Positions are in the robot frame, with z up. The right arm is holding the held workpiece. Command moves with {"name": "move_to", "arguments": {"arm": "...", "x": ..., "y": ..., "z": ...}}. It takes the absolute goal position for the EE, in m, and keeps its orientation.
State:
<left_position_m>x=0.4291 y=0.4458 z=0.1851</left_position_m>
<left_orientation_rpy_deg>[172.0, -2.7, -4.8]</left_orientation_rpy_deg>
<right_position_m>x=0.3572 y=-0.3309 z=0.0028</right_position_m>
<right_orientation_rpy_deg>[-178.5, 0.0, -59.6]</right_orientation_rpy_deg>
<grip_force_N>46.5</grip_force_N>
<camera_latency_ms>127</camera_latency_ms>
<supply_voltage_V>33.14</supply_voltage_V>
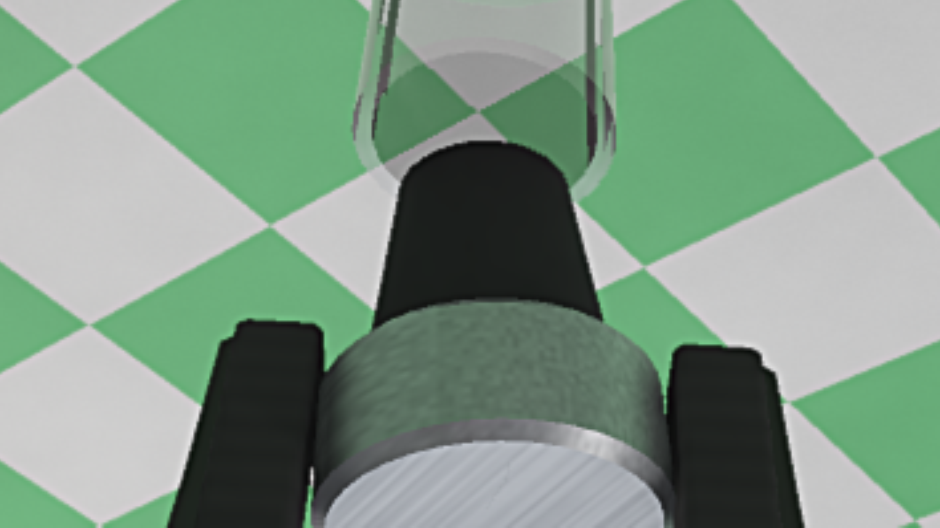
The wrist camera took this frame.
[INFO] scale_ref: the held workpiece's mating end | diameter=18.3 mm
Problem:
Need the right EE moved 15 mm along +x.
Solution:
{"name": "move_to", "arguments": {"arm": "right", "x": 0.3722, "y": -0.3309, "z": 0.0028}}
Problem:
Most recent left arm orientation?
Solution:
[172.0, -2.7, -4.8]
